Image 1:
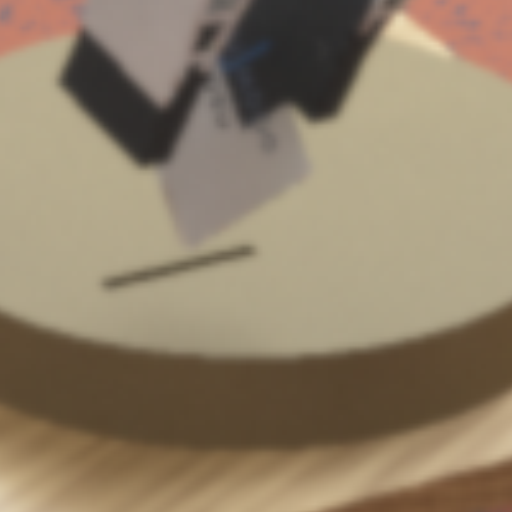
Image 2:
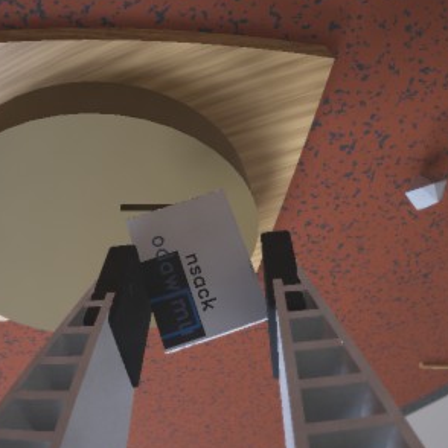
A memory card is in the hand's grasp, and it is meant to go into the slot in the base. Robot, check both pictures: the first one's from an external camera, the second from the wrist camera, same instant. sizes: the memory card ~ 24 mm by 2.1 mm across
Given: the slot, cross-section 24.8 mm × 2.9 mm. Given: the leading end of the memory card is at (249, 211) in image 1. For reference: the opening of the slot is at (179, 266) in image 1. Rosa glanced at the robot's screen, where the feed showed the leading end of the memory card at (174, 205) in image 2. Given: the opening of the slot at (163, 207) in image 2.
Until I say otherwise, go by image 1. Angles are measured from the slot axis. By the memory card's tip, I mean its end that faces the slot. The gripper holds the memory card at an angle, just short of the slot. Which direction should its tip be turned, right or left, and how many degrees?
Left, 20 degrees
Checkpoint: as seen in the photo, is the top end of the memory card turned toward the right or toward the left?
left
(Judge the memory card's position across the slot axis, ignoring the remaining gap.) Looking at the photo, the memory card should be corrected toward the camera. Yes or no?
No
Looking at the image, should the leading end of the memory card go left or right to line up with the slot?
left
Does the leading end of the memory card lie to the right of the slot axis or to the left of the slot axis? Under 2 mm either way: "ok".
right
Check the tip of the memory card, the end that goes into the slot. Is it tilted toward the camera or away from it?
Toward the camera
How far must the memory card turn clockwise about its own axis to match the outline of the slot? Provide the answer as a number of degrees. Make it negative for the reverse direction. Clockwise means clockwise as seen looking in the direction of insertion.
+15
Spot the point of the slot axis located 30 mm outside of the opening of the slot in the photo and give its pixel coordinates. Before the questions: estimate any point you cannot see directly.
(184, 81)
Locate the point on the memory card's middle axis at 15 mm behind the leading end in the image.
(214, 114)
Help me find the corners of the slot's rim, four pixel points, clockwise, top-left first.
(98, 281), (250, 244), (260, 252), (107, 289)
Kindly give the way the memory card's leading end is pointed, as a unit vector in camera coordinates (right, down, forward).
[0.30, 0.92, 0.26]
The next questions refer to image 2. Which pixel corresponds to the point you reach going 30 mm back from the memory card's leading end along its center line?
(216, 327)
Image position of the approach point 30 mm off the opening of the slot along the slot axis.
(173, 293)
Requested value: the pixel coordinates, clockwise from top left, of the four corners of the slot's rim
(120, 204), (205, 203), (203, 210), (120, 211)
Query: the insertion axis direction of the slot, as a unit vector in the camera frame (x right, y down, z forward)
[-0.17, -0.77, 0.61]
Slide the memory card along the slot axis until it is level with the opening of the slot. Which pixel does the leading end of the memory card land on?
(168, 155)
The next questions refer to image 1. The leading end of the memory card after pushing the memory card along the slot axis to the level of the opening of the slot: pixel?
(245, 327)
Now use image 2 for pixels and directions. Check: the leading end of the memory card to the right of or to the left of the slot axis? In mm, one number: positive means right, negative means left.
+3.1
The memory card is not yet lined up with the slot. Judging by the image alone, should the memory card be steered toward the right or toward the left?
Toward the left
